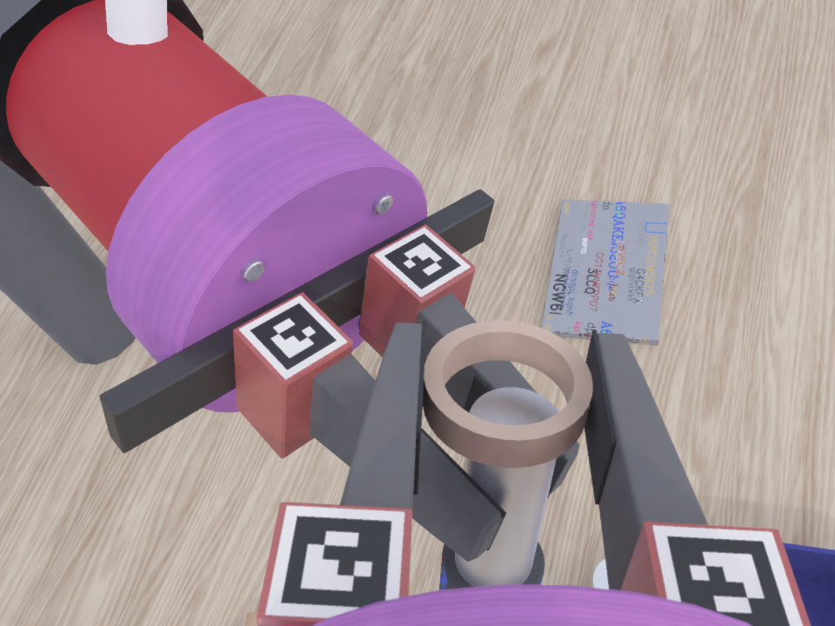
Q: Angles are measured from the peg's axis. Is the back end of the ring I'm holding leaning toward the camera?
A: No.
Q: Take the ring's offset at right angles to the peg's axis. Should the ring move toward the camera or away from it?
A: away
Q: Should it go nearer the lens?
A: No
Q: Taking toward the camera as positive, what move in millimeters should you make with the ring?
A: -1.4 mm
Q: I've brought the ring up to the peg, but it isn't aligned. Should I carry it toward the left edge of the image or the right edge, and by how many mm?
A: The right edge, 2.5 mm
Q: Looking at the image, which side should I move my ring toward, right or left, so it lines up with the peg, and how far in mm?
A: Right, 2.5 mm
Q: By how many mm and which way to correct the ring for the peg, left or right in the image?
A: 2.5 mm right
